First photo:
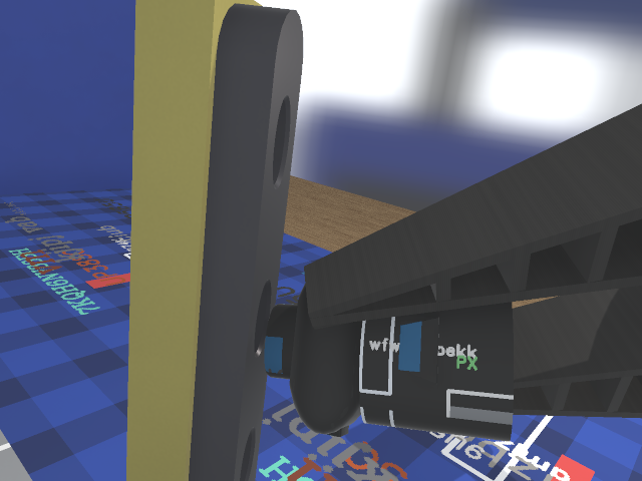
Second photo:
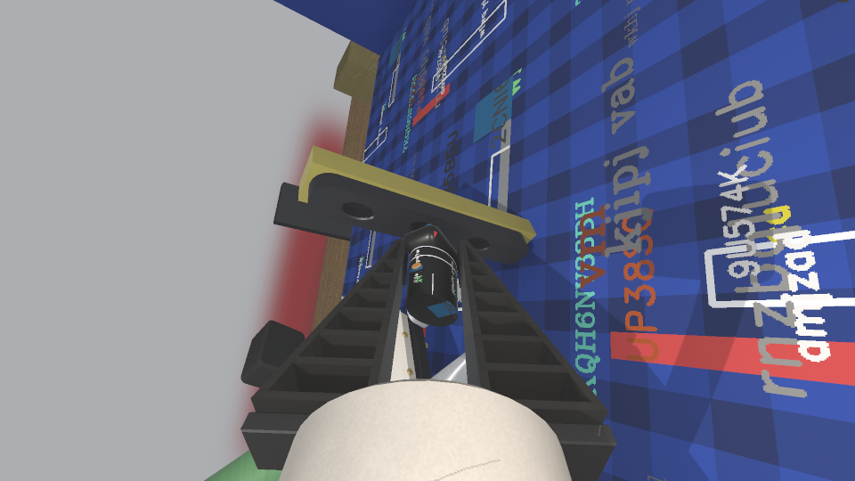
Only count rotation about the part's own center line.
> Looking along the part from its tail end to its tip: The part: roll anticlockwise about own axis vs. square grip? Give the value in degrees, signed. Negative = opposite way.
31
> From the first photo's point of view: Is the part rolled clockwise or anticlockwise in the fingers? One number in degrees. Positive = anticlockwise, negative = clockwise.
31
